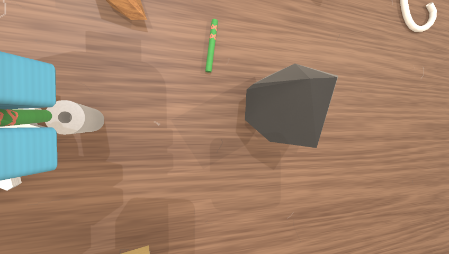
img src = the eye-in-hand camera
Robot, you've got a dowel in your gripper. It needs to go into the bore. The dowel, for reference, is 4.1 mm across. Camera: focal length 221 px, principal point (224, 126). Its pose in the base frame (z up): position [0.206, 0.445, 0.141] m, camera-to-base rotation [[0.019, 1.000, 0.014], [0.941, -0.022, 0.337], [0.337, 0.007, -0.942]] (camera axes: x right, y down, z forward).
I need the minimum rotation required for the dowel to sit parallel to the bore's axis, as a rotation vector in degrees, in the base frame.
[0, -3, 0]
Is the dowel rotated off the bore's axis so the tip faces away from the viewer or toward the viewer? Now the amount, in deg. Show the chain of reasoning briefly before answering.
Tip at (44, 115)
20 mm back along its center line: (10, 117)
If it were straight, that would be at (10, 112)
The difference has a component of 0.9 px toward the viewer
At about 5.09 px/mm, that's 0.9 / 5.09 = 0.2 mm
Its rear end leans asin(0.2 / 20) = 1° that way, so its tip points away from the viewer
=> 1 degree away
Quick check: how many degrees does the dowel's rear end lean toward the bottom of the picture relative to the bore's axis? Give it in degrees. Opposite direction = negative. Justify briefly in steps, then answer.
Tip at (44, 115)
20 mm back along its center line: (10, 117)
If it were straight, that would be at (10, 112)
The difference has a component of 4.7 px toward the bottom of the picture
At about 4.02 px/mm, that's 4.7 / 4.02 = 1.2 mm
Its rear end leans asin(1.2 / 20) = 3° that way, so its tip points toward the top of the picture
=> +3
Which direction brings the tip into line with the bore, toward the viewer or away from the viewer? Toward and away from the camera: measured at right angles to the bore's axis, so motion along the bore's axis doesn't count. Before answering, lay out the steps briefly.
Tip at (44, 115), bore at (65, 117)
Gap along the axis ≈ 8.6 mm
Pushed straight in, it lands at (54, 116)
Its miss has a component of 10.4 px away from the viewer
Scale that way ≈ 3.2 px/mm
Offset = 10.4 / 3.2 = 3.2 mm
=> toward
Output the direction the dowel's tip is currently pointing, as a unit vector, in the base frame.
[-0.06, 0.00, -1.00]
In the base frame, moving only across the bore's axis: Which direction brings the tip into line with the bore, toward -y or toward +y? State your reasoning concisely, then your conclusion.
Move toward the bottom of the picture ≈ -0.2 mm, along [0.99, -0.12, 0.00]
Move away from the viewer ≈ -3.3 mm, along [-0.12, -0.99, 0.00]
y: -0.2 × -0.12 + -3.3 × -0.99 = 3.3 mm
=> +y
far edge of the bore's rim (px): (57, 116)
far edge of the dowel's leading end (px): (37, 115)
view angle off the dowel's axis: 19 degrees
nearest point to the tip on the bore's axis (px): (56, 116)
